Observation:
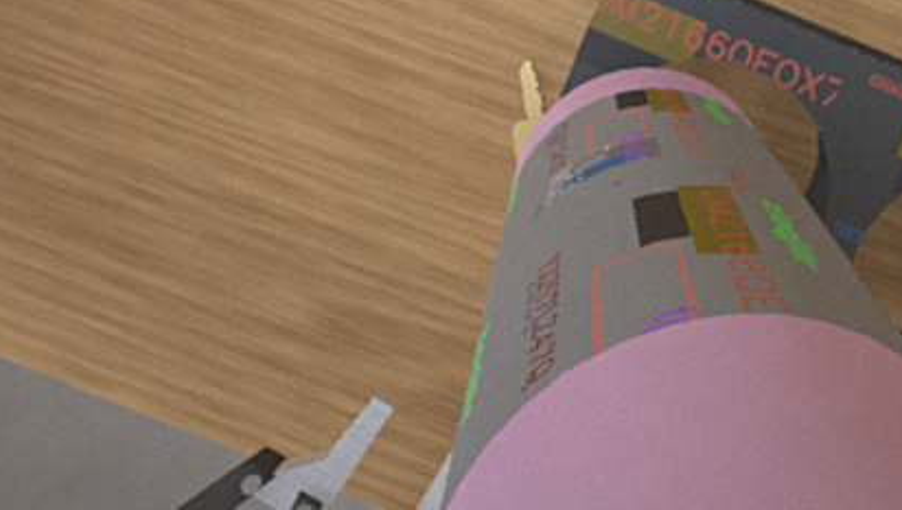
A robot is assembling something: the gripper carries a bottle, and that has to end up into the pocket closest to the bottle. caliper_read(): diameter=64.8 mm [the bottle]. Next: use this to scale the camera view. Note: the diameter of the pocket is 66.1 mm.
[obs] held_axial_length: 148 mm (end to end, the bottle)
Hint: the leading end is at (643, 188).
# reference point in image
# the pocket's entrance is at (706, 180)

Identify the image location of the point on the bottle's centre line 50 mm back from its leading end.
(665, 295)
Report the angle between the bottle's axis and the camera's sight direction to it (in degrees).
24°
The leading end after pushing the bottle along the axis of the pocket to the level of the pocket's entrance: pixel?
(648, 176)
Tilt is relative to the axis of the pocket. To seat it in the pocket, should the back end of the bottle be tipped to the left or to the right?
left
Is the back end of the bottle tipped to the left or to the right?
right
